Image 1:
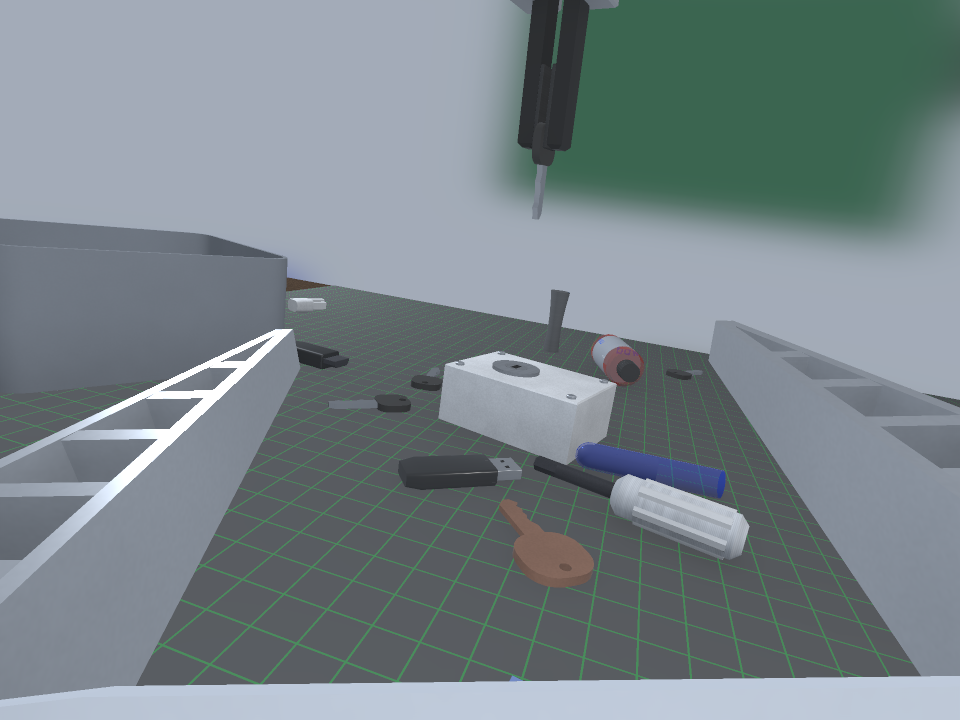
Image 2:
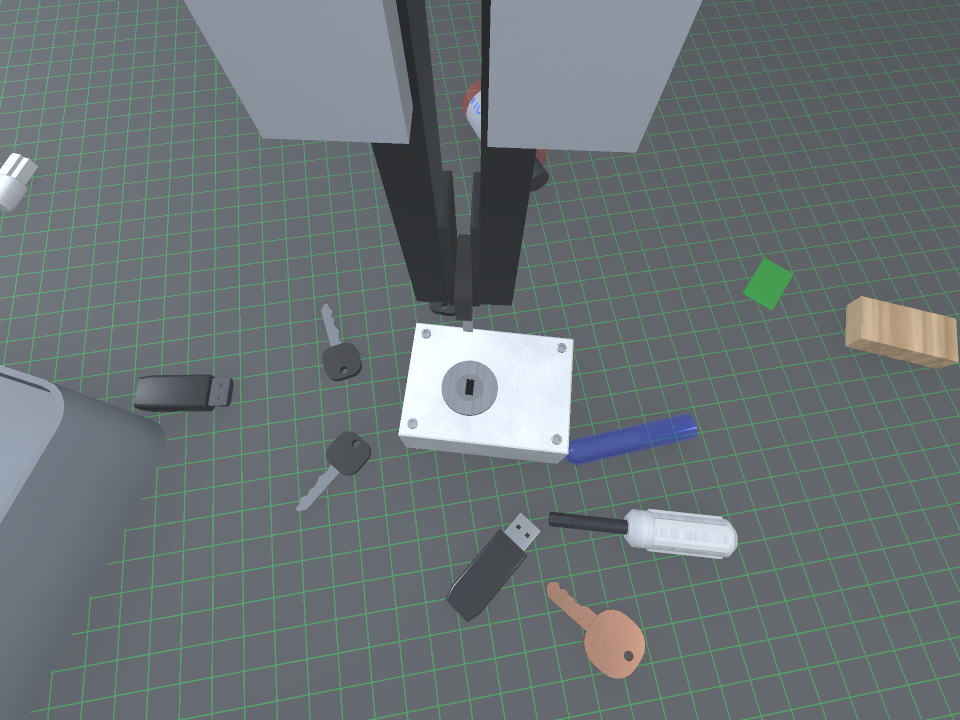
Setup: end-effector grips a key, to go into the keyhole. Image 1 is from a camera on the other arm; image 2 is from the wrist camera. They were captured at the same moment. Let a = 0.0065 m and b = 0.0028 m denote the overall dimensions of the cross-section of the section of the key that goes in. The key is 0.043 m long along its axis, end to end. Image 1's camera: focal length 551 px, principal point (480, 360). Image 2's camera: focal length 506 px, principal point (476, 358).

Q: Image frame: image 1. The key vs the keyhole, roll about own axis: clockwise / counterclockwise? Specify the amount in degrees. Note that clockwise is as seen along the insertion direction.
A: 3 degrees counterclockwise
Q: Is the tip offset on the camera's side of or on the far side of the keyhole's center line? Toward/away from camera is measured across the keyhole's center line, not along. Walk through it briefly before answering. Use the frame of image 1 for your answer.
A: Image 1: tip at (535, 219), keyhole at (516, 366)
Image 2: tip at (468, 328), keyhole at (469, 387)
Let g be the gap along the axis, d the offset away from image 1's camera, and s the offset to the right in image 1
s ≈ -1.9 mm
In image 1 it looks 72.1 mm out along the axis: 0.97 g + 0.25 d = 72.1
In image 2 it looks 17.6 mm out along the axis: 0.29 g + 0.9 d + 0.34 s = 17.6
Solving: g = 75.4 mm, d = -4.0 mm
Answer: camera's side
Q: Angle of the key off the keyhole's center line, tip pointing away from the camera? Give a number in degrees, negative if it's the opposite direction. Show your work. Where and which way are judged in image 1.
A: If it were straight, the key would be seen about 91° from end-on
It's seen about 89° from end-on
Its top leans 91 - 89 = 2° towards the camera, so its tip points away from the camera
Answer: 2
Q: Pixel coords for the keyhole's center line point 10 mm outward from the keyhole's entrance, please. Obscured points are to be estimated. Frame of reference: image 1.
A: (519, 348)
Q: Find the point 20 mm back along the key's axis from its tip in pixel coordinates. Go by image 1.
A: (540, 176)
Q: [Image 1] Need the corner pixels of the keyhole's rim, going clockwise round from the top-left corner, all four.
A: (510, 366), (516, 364), (522, 366), (515, 368)
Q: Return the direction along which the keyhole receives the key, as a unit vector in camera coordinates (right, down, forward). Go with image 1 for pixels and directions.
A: [-0.13, 0.96, 0.24]
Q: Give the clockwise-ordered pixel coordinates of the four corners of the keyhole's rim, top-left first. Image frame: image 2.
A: (466, 379), (474, 379), (472, 395), (464, 394)
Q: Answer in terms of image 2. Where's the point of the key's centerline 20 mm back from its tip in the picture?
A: (466, 302)
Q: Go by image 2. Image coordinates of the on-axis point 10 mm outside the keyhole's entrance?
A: (469, 380)
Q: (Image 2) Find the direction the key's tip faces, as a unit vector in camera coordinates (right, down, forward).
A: [0.00, 0.29, 0.96]
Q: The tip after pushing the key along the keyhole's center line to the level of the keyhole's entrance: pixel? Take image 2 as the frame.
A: (468, 396)
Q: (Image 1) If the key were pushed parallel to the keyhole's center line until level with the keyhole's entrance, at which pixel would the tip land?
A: (512, 367)
